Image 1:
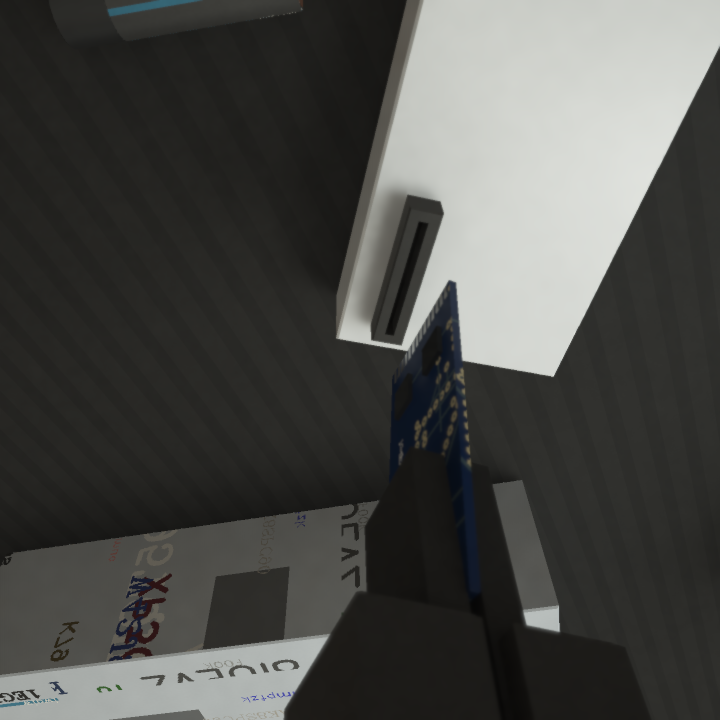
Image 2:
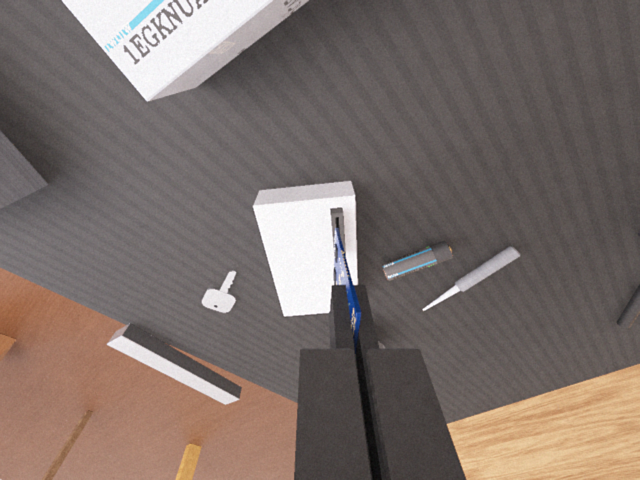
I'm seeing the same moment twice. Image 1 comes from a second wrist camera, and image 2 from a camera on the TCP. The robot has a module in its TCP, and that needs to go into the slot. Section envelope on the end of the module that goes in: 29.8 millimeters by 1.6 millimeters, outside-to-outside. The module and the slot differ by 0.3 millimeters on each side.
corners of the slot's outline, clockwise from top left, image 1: (418, 221), (428, 223), (393, 335), (384, 334)
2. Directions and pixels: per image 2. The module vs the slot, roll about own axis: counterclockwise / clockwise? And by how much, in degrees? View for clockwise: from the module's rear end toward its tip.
clockwise, 8°
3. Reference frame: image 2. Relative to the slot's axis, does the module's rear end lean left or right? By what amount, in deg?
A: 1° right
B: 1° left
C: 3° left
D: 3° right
D
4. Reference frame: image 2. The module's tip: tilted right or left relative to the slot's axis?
left
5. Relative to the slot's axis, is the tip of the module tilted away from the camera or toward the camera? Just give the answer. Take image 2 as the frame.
away
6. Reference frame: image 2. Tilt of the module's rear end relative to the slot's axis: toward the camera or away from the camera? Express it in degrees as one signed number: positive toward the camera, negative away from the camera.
8
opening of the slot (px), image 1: (405, 281)
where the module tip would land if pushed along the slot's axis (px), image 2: (333, 235)
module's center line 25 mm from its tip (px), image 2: (340, 277)
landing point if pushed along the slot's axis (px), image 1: (415, 293)
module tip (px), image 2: (335, 251)
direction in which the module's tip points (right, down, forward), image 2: [-0.05, -0.47, 0.88]
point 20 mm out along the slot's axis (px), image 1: (412, 329)
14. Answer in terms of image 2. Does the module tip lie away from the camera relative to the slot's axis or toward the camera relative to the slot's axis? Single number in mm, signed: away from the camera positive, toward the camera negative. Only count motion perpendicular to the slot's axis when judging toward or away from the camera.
-2.6
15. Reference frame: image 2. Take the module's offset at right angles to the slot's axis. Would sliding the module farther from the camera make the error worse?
No
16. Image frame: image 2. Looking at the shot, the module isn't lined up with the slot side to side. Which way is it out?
Left
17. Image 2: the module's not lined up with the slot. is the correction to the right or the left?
to the right
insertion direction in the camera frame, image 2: [-0.02, -0.59, 0.81]
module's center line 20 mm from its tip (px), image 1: (423, 400)
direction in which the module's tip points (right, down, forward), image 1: [0.06, -0.69, 0.72]
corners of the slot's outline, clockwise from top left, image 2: (335, 217), (339, 217), (341, 257), (338, 257)
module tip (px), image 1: (422, 332)
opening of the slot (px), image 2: (338, 238)
